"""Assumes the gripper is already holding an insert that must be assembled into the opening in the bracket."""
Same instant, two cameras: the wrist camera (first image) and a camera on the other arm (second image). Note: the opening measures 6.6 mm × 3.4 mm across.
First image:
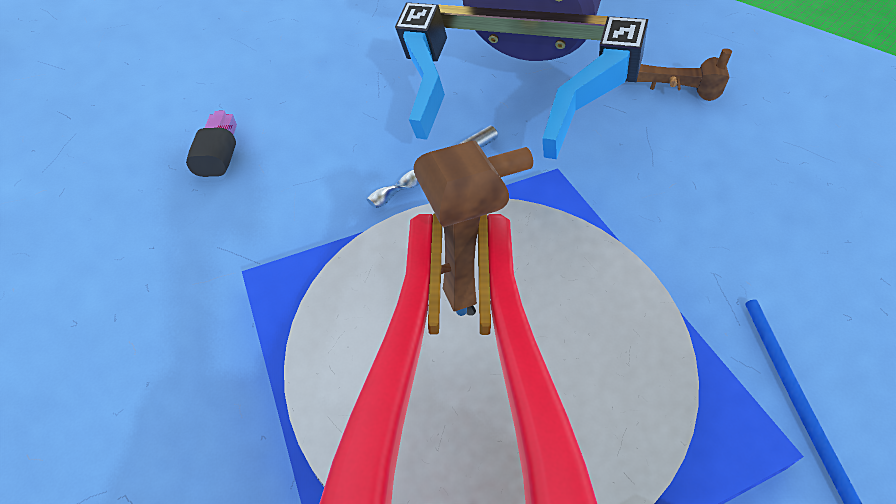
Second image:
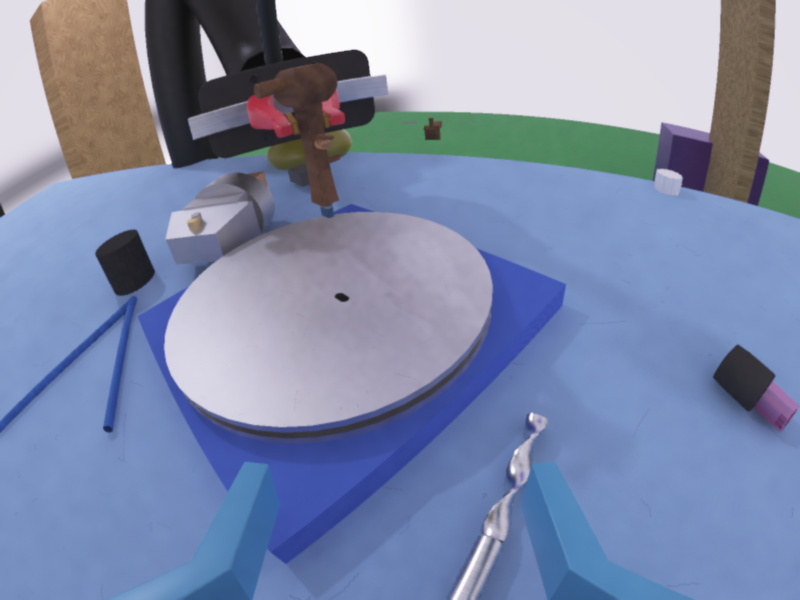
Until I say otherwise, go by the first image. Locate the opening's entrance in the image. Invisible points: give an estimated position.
(468, 307)

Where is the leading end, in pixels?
(459, 307)

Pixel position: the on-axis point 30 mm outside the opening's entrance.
(470, 251)

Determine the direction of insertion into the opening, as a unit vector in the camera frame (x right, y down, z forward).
[0.01, 0.64, 0.77]

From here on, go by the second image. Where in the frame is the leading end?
(328, 215)

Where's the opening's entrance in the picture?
(341, 297)

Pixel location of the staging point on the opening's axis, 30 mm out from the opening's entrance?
(325, 224)

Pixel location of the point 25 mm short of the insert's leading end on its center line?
(315, 151)

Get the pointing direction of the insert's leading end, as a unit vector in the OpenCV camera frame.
[0.10, 0.79, 0.60]

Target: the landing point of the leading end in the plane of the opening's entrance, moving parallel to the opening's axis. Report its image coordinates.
(340, 272)

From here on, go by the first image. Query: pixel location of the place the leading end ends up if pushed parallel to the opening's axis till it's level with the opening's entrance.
(459, 351)

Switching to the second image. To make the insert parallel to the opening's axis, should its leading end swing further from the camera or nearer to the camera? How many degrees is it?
0.0°

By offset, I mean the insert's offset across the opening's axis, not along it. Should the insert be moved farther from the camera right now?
No

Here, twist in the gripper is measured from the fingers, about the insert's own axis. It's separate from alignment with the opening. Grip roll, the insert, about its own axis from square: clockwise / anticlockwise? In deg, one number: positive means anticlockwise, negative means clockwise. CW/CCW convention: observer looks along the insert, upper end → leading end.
22.6

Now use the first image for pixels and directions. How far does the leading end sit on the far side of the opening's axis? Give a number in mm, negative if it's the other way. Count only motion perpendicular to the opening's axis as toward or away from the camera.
-17.2
